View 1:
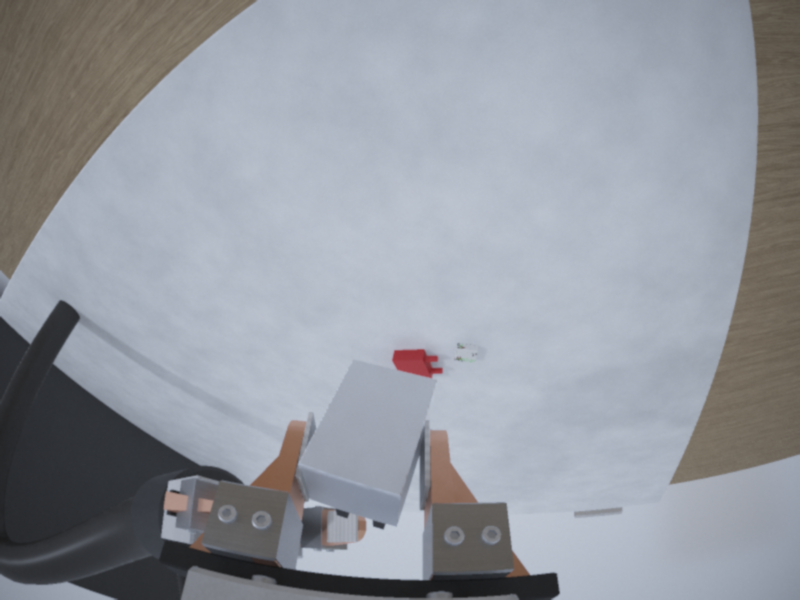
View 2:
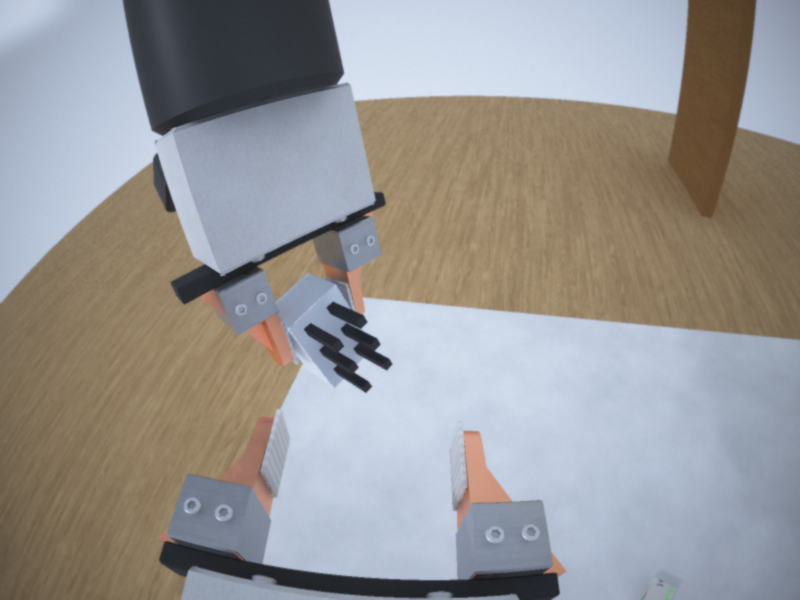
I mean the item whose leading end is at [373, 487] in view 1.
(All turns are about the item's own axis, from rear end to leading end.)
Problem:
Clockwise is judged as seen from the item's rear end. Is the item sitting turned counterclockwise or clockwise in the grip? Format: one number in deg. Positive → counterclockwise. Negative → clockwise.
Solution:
-14

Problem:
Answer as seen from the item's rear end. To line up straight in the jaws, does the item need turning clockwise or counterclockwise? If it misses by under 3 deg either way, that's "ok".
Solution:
Counterclockwise

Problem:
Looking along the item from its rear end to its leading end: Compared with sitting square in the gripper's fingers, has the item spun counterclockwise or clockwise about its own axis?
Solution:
Clockwise
